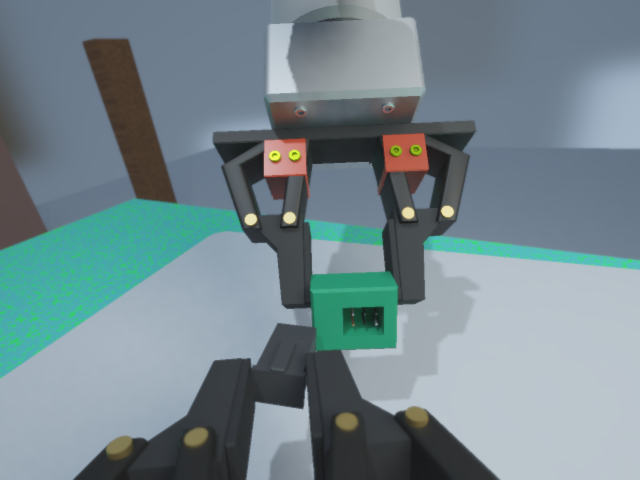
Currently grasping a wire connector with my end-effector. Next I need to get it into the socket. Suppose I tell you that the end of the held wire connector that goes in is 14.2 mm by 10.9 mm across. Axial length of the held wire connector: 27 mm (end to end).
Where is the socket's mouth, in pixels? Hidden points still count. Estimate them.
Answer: (363, 321)
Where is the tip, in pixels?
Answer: (296, 337)
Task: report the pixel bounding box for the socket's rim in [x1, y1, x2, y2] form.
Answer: [342, 306, 384, 336]
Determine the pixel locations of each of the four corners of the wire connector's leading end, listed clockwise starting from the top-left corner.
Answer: (277, 322), (316, 327), (315, 353), (277, 348)
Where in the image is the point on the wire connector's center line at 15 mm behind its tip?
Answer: (286, 364)
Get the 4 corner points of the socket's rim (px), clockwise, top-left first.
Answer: (342, 307), (384, 306), (383, 335), (343, 336)
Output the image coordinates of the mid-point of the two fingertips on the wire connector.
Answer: (280, 379)
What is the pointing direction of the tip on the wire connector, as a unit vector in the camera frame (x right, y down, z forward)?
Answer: [0.15, -0.29, 0.94]
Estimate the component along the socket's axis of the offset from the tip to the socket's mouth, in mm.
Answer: 1.3
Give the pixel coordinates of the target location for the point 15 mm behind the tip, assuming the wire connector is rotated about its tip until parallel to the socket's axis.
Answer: (293, 363)
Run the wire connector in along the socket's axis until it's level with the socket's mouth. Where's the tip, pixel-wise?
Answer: (297, 336)
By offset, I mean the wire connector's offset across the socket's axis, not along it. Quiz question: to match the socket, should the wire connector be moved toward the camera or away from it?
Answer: Toward it
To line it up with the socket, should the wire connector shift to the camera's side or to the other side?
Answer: the camera's side
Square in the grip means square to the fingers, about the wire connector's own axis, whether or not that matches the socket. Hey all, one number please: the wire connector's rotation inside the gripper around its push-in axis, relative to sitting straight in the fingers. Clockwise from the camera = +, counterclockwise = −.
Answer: 5°
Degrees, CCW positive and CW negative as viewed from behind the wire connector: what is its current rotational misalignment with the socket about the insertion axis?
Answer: -5°
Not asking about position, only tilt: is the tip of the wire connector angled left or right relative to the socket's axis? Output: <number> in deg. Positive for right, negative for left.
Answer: 8
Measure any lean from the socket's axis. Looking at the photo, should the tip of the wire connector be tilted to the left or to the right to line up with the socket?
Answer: To the left.
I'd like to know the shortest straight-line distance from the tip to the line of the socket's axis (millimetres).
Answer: 24.7
